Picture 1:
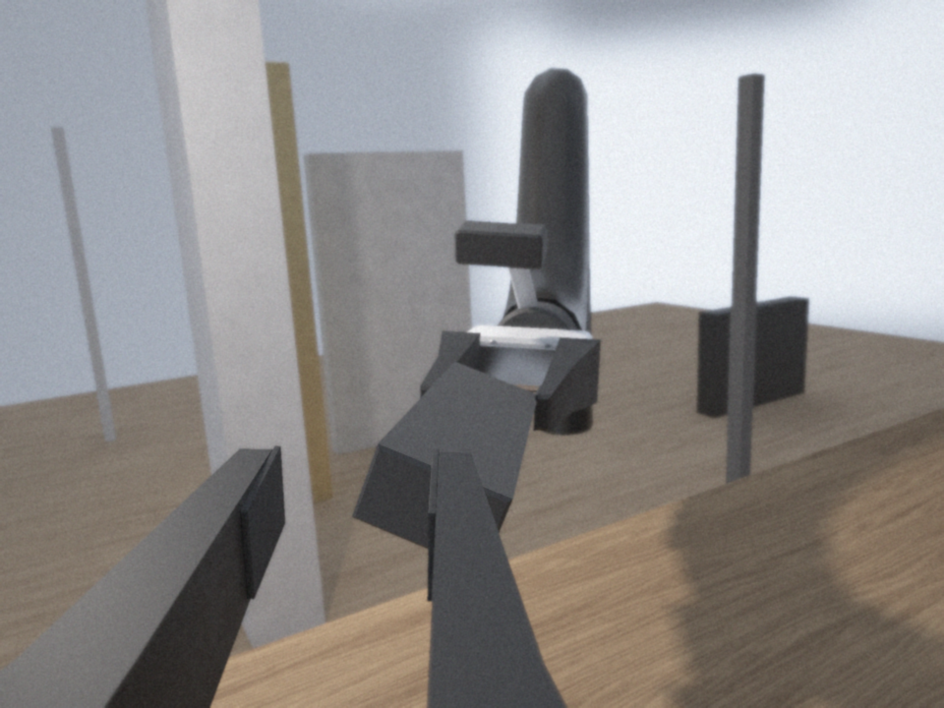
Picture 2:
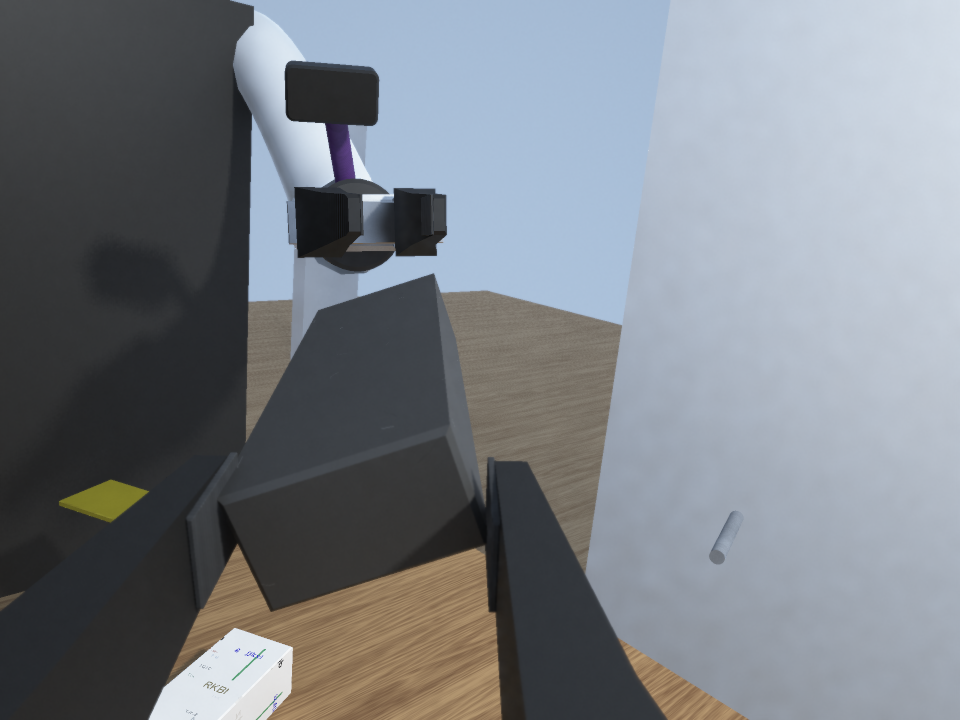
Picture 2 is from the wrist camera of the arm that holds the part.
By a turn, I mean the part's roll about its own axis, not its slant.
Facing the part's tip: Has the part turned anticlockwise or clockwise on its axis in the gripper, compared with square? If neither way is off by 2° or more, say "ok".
Clockwise
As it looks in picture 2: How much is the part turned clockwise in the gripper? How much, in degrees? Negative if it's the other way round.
-19
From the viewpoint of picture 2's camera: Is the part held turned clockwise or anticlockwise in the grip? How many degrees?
Anticlockwise, 19°
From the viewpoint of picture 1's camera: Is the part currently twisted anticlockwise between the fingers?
No
